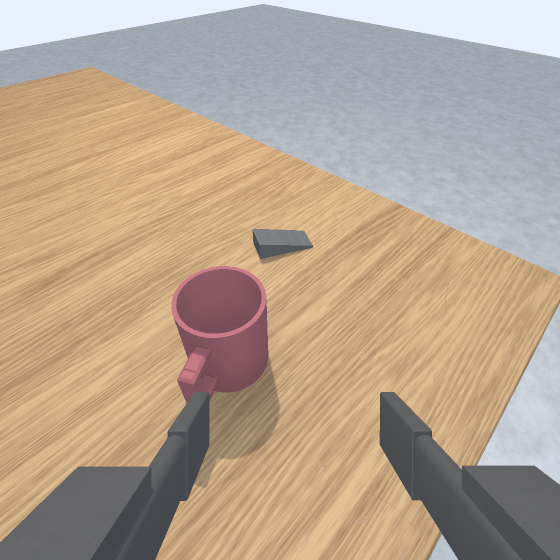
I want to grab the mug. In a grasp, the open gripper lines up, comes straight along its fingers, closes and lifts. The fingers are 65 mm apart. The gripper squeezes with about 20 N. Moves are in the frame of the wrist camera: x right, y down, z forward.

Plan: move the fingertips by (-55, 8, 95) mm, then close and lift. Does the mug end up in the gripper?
No
